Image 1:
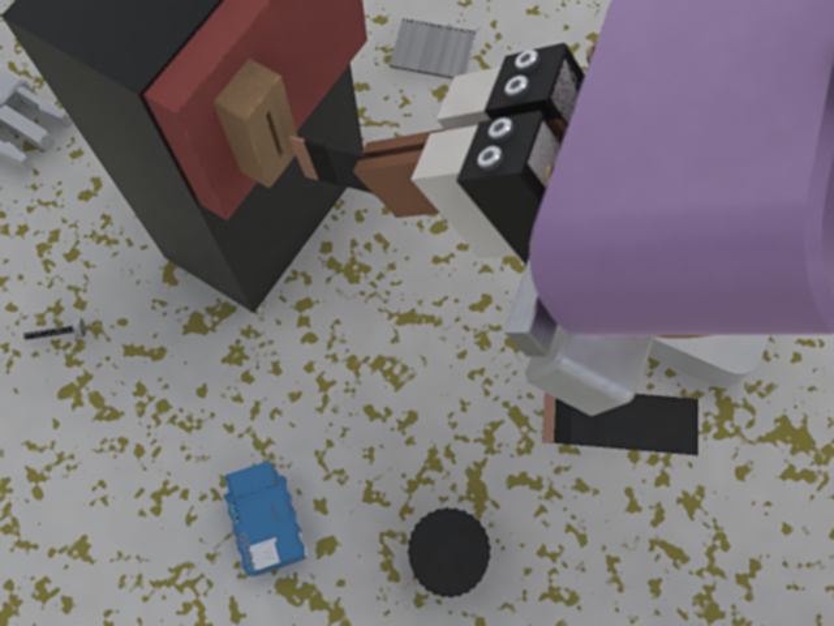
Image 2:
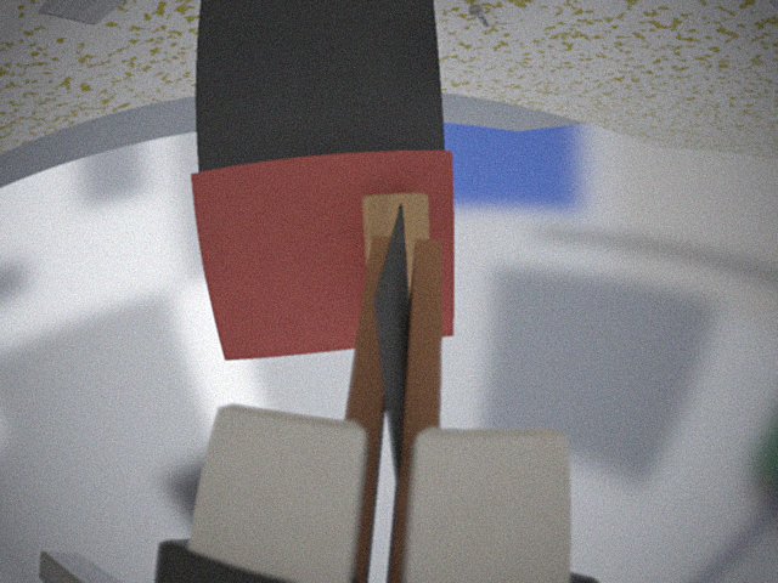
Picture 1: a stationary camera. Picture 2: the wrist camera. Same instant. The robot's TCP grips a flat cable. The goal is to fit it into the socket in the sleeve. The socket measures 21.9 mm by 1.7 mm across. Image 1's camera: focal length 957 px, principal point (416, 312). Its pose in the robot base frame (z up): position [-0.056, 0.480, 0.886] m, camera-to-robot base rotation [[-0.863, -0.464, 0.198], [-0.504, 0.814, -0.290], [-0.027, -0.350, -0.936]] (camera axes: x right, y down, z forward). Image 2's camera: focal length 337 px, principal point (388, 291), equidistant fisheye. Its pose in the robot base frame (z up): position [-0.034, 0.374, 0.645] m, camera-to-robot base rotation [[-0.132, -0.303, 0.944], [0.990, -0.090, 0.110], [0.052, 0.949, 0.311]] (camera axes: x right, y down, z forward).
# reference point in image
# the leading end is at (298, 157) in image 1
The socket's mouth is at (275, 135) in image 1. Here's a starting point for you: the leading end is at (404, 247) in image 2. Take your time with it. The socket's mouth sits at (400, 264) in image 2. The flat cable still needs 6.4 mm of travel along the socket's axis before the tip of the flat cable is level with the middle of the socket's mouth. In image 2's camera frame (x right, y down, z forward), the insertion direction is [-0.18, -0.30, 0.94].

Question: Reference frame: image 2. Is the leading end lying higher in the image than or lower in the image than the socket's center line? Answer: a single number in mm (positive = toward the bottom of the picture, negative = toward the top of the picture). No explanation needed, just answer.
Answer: -5.7

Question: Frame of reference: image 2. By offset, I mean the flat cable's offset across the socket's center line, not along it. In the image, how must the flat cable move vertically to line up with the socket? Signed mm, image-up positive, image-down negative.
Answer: -5.7 mm

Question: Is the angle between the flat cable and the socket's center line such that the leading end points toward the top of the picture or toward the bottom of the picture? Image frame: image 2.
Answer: Up

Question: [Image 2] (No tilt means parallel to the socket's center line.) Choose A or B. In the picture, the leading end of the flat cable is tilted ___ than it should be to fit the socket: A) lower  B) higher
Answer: B

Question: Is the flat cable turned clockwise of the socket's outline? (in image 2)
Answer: No.

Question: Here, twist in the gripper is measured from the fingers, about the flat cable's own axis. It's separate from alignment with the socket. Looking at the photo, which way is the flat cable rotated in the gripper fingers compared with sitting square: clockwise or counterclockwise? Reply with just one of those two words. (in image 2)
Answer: counterclockwise

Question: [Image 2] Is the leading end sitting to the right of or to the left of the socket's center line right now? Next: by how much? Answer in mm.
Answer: 0.4 mm left

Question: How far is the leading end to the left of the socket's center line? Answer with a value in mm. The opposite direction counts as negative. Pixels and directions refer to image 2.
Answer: +0.4

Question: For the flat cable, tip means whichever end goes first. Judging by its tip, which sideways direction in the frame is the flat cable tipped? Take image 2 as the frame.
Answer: Right

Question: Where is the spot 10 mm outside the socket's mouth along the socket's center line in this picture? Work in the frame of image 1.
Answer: (306, 152)

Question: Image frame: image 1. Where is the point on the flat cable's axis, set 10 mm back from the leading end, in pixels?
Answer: (332, 165)

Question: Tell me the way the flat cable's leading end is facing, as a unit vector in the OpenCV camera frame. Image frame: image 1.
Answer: [-0.94, -0.27, 0.19]

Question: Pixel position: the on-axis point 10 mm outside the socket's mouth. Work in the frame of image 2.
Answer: (409, 274)

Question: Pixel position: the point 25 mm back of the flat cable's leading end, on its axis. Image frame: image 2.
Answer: (401, 285)

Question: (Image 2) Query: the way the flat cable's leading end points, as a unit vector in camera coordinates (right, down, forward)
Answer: [0.07, -0.37, 0.93]

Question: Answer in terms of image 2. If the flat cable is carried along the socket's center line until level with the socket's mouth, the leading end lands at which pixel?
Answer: (399, 243)

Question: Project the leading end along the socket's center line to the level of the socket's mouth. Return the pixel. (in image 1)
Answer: (279, 146)
